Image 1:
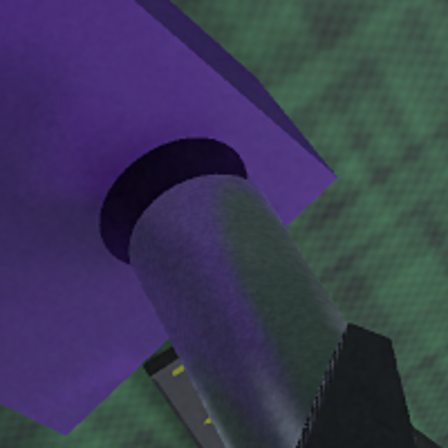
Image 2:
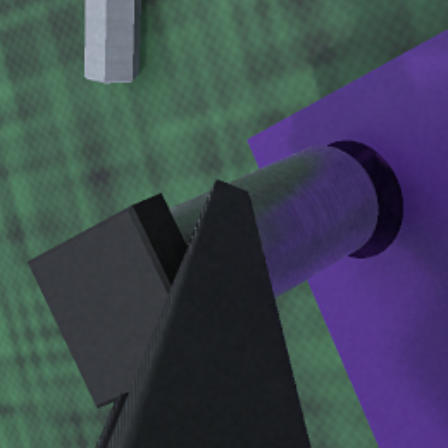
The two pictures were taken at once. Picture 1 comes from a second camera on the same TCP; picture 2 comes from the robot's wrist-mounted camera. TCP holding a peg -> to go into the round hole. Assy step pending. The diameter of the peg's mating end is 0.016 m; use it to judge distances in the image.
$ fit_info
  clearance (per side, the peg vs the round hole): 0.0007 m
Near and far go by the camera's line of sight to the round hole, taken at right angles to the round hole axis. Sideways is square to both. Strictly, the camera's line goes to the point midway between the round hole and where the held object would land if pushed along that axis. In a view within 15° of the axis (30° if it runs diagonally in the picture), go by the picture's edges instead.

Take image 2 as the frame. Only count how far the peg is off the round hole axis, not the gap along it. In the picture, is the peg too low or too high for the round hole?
It's too high in the picture.
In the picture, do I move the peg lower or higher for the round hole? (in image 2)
Move it lower in the picture.
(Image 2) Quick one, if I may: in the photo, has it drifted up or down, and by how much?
Up, 1.2 mm
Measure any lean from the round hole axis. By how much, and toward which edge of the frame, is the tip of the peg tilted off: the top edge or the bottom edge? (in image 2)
4.2° toward the top edge
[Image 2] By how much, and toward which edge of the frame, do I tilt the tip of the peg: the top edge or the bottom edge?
4.2° toward the bottom edge
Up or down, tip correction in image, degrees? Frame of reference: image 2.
Down 4.2°
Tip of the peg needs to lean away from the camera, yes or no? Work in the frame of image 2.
No
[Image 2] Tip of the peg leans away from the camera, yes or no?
Yes
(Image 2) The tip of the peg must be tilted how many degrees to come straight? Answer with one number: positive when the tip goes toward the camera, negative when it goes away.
+2.9°
